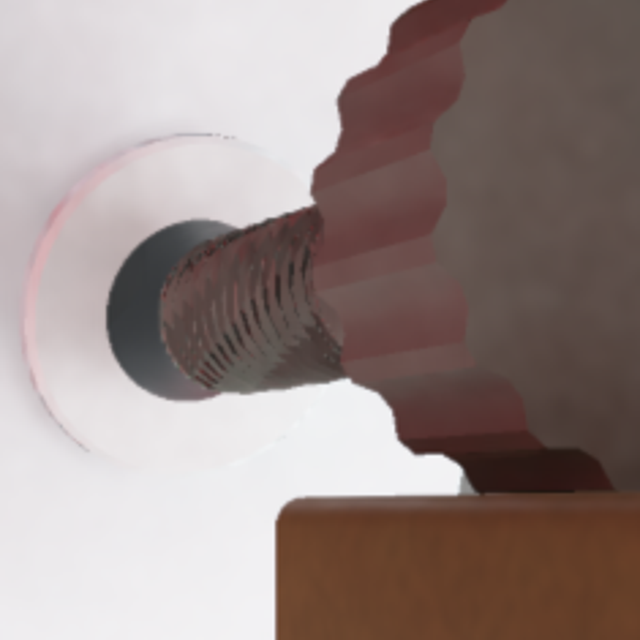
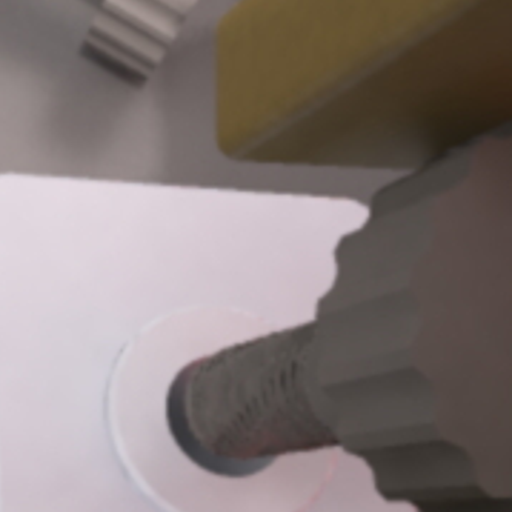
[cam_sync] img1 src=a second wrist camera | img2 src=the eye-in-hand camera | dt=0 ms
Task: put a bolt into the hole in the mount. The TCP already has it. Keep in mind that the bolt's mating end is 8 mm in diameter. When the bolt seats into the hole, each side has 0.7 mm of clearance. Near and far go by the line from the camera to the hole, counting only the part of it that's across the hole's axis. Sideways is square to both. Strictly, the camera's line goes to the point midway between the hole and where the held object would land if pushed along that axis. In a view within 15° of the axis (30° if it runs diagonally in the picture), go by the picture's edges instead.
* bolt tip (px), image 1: (230, 316)
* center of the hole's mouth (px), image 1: (194, 311)
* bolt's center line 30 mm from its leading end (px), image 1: (589, 228)
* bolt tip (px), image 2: (235, 404)
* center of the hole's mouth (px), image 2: (227, 415)
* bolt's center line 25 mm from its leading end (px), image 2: (449, 355)
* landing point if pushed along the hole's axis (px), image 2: (217, 418)
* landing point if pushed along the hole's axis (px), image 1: (208, 307)
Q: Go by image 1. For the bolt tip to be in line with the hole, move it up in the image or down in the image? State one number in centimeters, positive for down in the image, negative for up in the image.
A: 0.0
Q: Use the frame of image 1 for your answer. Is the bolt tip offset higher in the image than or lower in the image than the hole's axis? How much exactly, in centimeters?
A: 0.0 cm
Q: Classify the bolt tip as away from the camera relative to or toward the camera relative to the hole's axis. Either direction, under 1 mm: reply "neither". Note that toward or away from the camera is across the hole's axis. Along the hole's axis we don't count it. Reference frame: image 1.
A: neither
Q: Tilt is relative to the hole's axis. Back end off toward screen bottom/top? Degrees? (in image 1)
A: Toward screen top, 14°
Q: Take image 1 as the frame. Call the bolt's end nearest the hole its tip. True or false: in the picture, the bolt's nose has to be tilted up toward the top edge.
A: True
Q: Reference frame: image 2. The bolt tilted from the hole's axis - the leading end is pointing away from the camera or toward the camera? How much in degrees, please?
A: away, 9°
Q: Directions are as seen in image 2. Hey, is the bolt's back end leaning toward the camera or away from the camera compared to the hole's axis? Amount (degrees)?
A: toward, 9°
